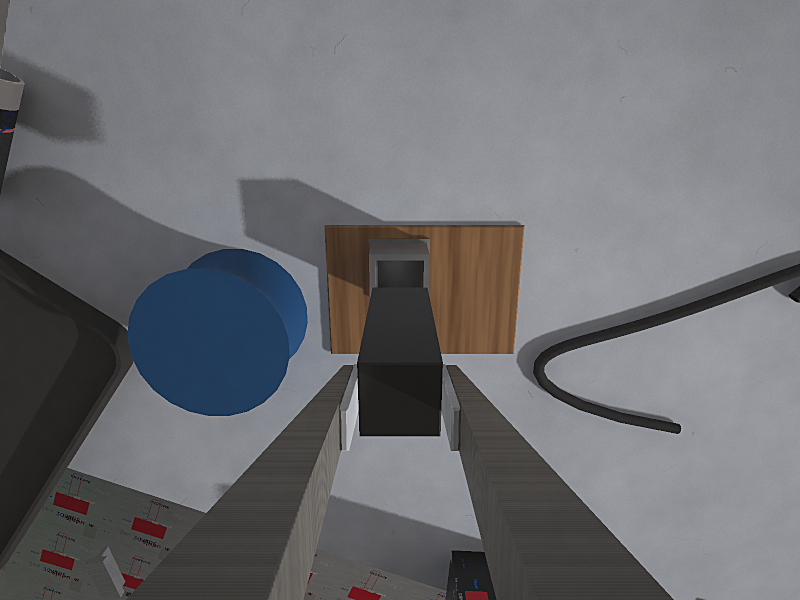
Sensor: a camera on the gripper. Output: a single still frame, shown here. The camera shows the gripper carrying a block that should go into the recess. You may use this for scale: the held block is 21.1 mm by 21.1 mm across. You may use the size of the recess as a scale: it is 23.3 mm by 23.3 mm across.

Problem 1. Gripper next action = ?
It's lined up and straight, so slide it straight in.
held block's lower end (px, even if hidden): [399, 312]
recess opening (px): [399, 284]
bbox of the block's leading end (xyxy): [373, 288, 426, 336]
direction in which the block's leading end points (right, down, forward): [0.00, -0.31, 0.95]
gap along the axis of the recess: 43.3 mm
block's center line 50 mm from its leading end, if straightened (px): [399, 371]
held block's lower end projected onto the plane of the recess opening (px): [399, 282]
